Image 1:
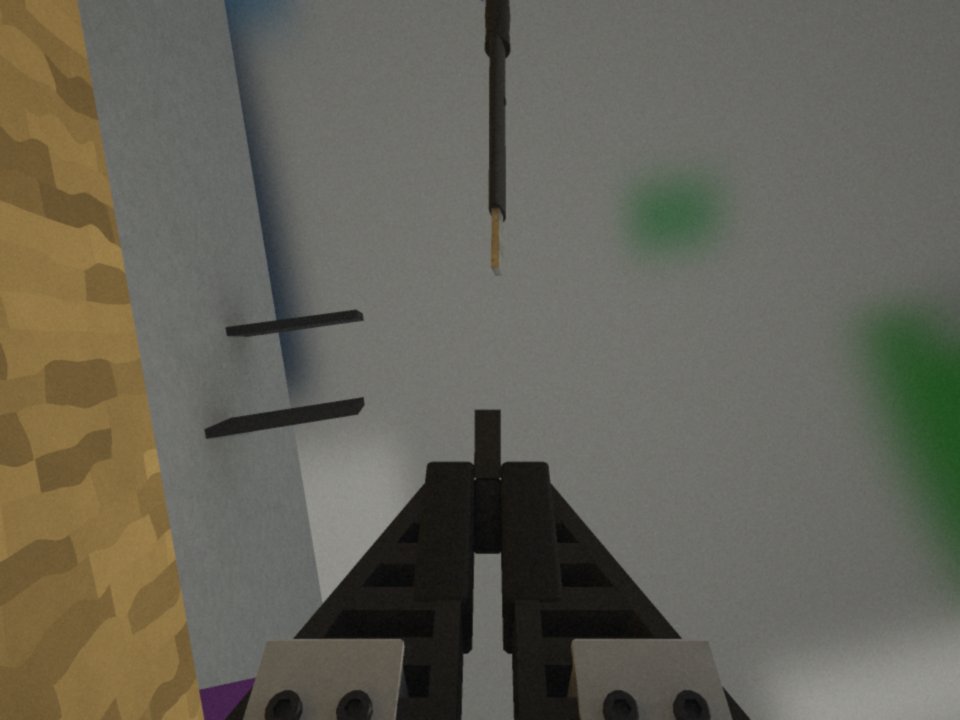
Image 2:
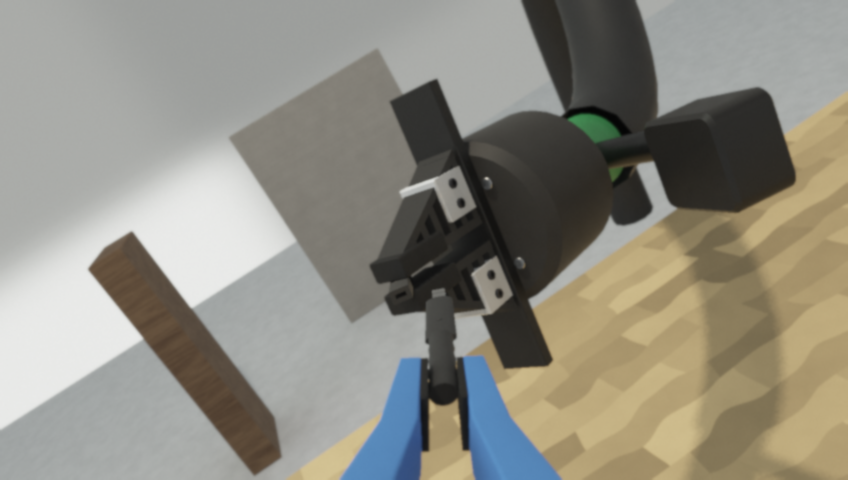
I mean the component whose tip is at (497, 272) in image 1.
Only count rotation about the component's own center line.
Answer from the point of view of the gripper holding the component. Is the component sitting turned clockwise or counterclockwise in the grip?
Counterclockwise
